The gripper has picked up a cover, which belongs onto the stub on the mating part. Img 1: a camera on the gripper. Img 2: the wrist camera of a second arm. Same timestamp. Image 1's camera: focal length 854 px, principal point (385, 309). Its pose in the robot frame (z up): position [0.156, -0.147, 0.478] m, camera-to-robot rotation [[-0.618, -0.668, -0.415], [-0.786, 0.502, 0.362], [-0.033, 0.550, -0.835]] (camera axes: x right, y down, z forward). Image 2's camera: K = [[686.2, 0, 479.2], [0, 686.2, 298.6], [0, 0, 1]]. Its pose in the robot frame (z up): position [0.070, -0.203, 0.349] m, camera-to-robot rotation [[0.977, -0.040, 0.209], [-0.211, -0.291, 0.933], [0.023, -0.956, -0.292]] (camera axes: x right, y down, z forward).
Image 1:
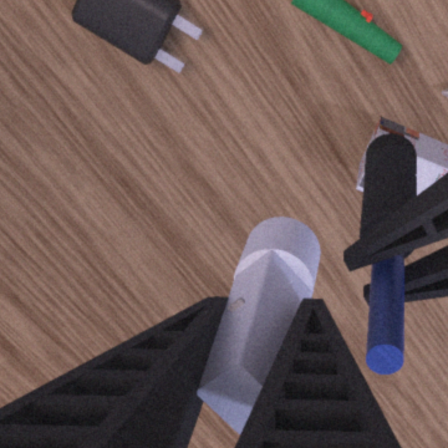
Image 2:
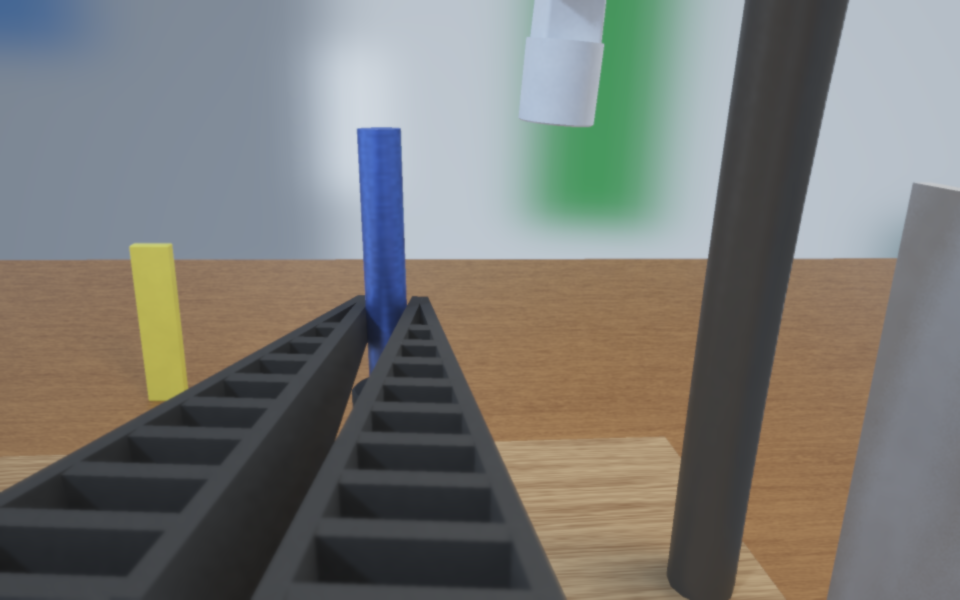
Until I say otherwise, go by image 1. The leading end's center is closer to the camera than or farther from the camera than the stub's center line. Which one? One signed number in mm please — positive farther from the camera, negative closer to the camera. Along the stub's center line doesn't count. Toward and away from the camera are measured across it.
-23
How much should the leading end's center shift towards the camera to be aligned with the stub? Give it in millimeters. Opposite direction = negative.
-23
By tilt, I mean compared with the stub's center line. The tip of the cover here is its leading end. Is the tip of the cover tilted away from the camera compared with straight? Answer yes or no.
yes
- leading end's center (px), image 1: (283, 250)
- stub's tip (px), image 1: (384, 359)
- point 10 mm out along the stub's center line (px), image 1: (383, 392)
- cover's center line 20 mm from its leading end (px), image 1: (268, 303)
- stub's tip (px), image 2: (378, 128)
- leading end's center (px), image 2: (555, 122)
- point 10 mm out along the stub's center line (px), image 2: (376, 66)
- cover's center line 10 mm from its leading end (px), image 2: (562, 63)
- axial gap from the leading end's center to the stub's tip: 1 mm
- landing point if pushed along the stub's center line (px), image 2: (555, 126)
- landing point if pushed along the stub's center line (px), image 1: (284, 248)
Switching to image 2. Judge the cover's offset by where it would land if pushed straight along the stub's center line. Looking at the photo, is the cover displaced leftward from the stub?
No
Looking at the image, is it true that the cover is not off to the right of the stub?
No
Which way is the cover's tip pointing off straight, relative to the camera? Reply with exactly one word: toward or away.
away
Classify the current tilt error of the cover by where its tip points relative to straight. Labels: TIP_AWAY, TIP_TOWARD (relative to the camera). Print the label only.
TIP_AWAY
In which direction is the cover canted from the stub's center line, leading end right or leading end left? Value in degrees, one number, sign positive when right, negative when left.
-4.7
